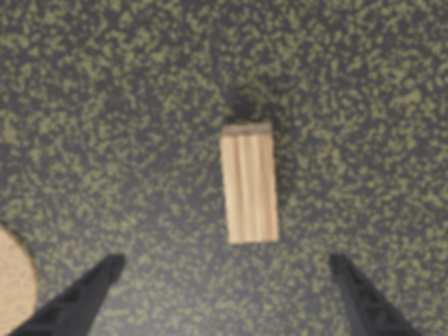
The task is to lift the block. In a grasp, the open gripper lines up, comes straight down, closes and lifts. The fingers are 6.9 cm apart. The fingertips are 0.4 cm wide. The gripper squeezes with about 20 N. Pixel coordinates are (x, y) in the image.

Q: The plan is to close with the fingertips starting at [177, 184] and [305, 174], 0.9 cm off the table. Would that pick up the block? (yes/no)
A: yes
